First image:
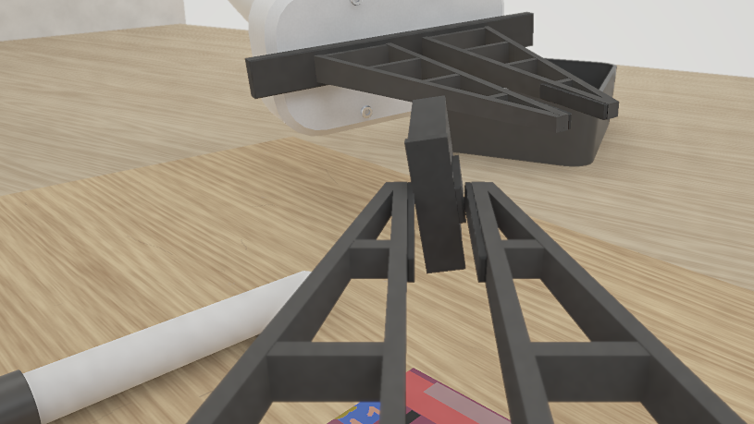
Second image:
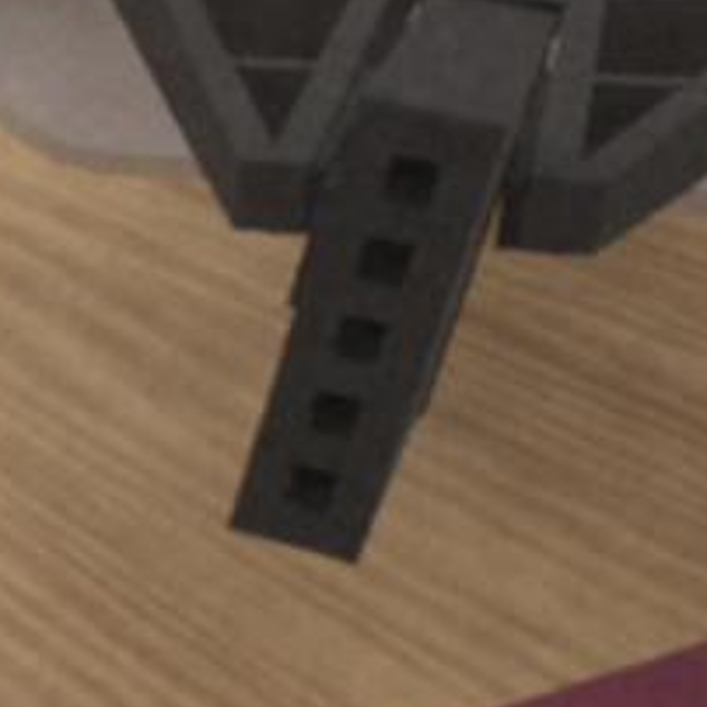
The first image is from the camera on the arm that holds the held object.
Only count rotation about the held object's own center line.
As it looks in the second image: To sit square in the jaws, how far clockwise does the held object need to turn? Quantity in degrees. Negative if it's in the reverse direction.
-9
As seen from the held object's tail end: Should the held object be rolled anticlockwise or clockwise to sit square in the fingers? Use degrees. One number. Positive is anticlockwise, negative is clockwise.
-9
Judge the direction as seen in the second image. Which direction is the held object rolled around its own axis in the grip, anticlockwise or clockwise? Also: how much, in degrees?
9° clockwise
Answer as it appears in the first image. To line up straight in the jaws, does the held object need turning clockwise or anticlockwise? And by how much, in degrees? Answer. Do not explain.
9° clockwise
